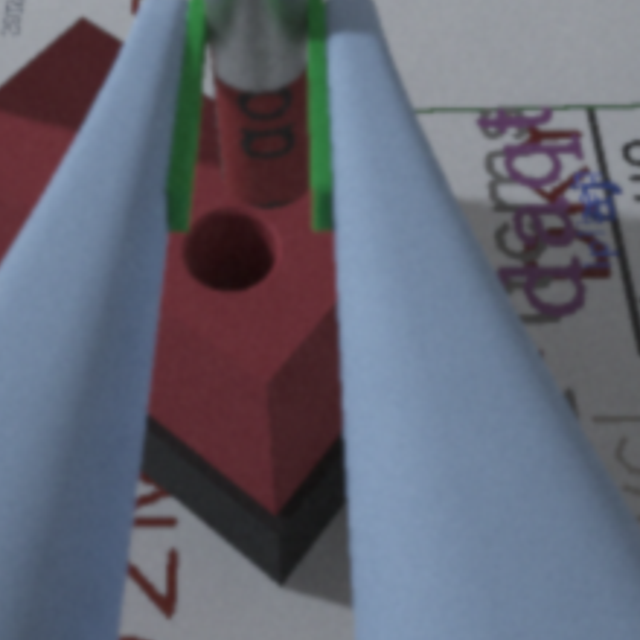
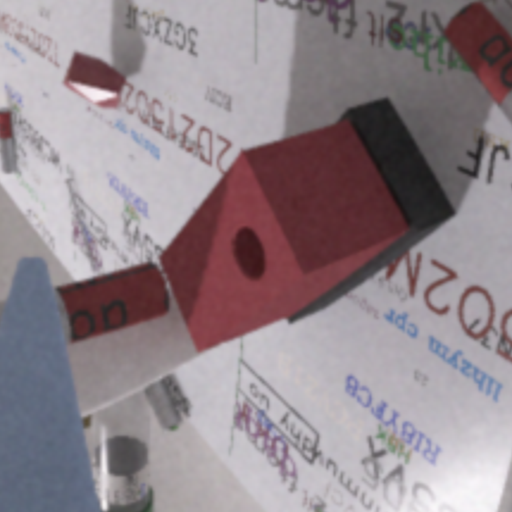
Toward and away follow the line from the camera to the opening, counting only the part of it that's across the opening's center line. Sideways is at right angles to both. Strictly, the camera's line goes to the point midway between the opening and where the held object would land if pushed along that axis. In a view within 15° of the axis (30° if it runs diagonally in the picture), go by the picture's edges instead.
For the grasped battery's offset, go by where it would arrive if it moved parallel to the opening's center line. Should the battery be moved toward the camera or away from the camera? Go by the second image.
away from the camera
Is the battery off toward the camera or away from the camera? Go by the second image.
toward the camera
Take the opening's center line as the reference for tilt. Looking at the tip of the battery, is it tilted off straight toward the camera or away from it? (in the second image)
Toward
